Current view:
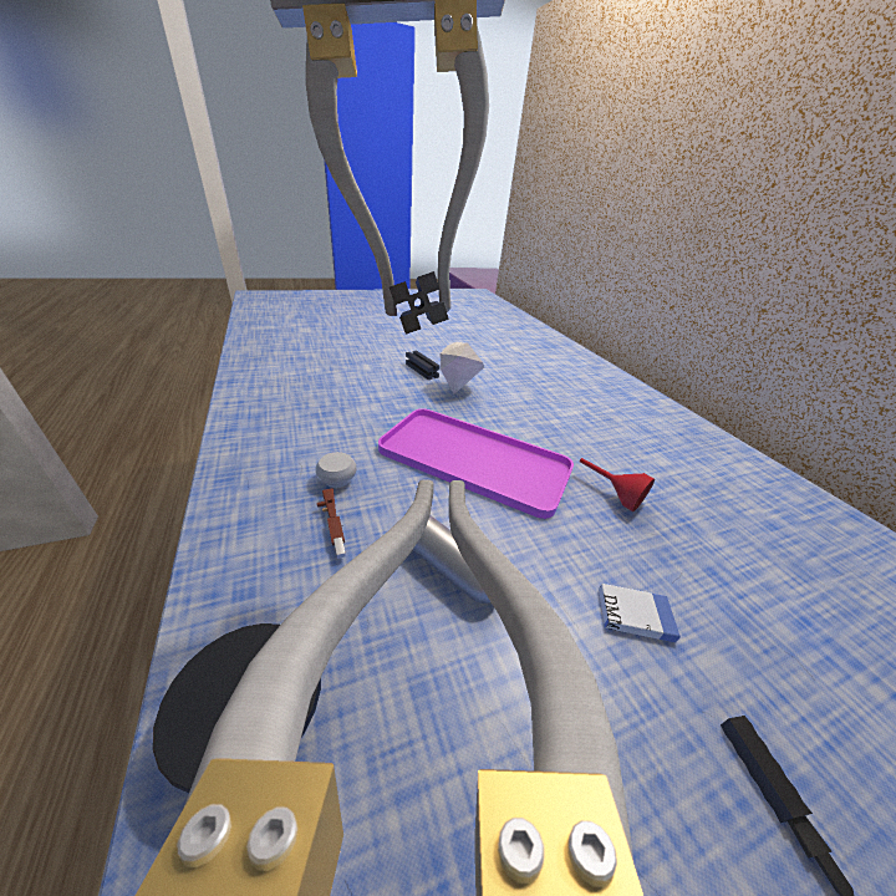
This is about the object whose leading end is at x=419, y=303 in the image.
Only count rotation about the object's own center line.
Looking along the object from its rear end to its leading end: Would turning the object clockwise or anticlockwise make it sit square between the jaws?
anticlockwise

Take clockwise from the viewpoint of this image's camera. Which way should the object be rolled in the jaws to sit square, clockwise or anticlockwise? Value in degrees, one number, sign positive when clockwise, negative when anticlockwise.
+14.1

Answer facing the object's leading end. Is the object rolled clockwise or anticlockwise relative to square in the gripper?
anticlockwise
